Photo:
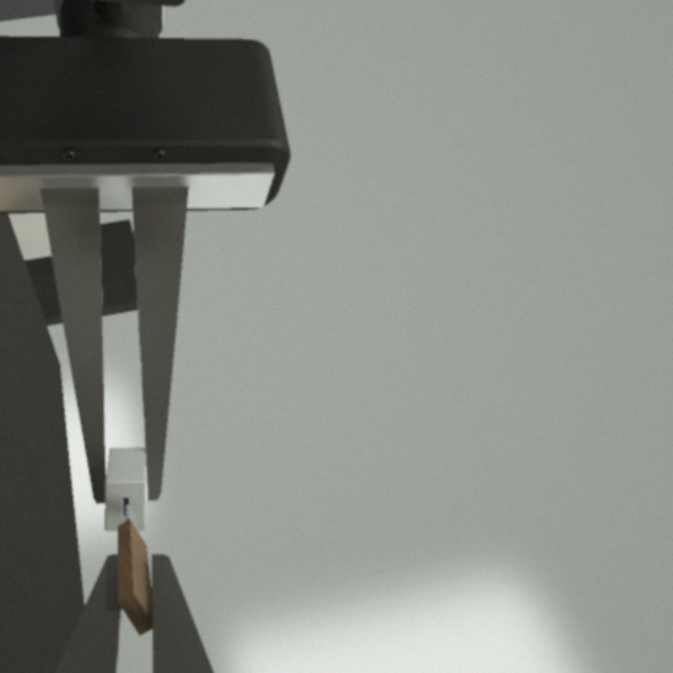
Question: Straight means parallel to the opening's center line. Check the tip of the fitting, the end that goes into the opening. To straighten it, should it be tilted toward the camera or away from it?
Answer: Toward the camera
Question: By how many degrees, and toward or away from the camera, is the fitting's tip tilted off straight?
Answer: 4 degrees, away from the camera.
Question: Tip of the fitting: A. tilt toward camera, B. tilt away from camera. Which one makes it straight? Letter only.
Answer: A
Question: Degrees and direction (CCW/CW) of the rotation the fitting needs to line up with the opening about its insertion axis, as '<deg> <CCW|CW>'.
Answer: 31 CW
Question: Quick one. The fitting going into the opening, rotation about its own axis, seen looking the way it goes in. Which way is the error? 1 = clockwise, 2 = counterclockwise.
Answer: 2
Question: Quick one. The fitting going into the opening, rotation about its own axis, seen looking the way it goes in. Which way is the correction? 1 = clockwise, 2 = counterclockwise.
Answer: 1
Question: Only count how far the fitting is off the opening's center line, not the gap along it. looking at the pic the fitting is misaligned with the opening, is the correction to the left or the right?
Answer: to the left
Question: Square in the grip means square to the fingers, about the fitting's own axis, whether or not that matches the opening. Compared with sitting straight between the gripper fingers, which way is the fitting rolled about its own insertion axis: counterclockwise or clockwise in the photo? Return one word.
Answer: counterclockwise
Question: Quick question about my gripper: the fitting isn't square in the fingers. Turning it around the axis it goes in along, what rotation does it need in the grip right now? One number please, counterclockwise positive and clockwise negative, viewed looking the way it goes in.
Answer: -31°
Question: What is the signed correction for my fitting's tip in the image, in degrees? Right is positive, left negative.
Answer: 2°
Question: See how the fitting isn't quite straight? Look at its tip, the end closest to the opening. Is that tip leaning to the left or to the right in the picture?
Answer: Left
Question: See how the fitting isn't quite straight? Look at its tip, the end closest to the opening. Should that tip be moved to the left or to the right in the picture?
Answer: Right
